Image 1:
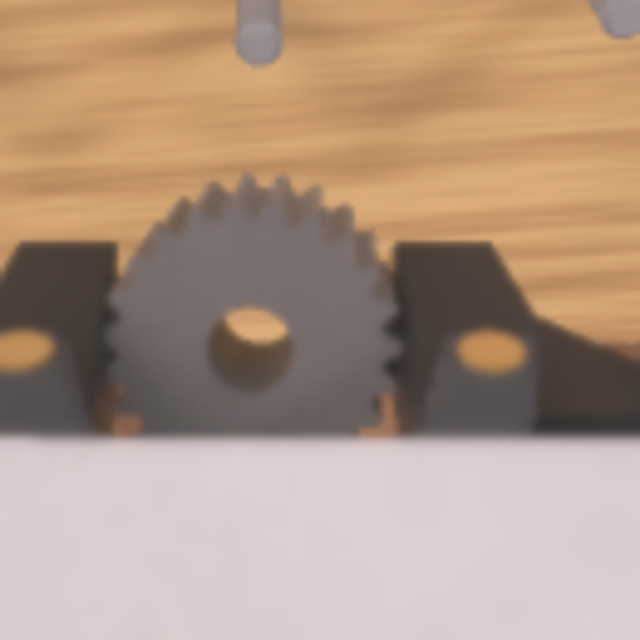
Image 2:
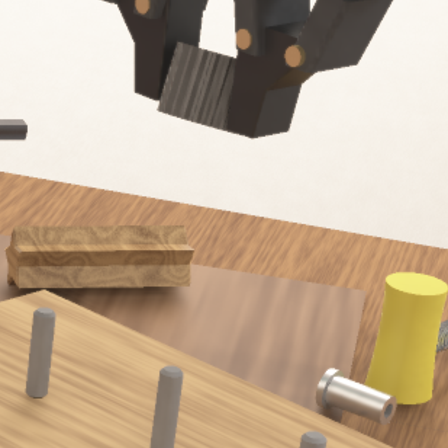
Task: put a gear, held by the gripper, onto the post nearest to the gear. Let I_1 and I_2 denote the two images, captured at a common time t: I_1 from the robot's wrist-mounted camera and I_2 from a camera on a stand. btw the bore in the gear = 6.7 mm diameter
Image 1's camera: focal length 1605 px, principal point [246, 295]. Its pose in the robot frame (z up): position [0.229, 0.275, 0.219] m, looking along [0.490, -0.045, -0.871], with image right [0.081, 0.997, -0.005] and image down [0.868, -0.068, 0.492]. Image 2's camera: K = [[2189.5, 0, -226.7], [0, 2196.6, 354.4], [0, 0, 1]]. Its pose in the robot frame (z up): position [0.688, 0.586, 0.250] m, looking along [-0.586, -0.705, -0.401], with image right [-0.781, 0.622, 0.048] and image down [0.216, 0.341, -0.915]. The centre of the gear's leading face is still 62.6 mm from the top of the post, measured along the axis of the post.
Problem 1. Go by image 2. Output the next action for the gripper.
Swing the gear's rear end 10° left and 15° towards the camera, pivoting on its leading end. Then slide it straight on.
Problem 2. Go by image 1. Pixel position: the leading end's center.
[260, 305]
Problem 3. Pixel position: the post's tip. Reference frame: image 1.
[259, 46]
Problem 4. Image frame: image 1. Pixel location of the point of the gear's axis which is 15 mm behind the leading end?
[250, 346]
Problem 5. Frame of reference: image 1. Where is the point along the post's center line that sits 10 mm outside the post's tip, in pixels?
[259, 77]
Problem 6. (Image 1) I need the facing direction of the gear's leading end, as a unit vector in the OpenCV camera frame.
[0.06, -0.21, 0.98]
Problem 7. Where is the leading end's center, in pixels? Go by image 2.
[204, 124]
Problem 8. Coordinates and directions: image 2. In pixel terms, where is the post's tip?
[172, 369]
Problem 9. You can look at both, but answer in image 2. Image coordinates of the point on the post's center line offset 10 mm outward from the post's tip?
[177, 331]
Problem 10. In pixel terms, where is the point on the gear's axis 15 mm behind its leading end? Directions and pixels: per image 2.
[223, 61]
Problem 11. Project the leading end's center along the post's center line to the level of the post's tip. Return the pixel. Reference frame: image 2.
[172, 369]
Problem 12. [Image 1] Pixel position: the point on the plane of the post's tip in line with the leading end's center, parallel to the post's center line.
[259, 46]
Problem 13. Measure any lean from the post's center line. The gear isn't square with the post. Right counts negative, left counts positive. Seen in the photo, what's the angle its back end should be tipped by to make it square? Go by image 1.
-3°
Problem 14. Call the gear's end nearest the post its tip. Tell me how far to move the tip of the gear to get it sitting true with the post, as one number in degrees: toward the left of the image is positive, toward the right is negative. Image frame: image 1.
3°
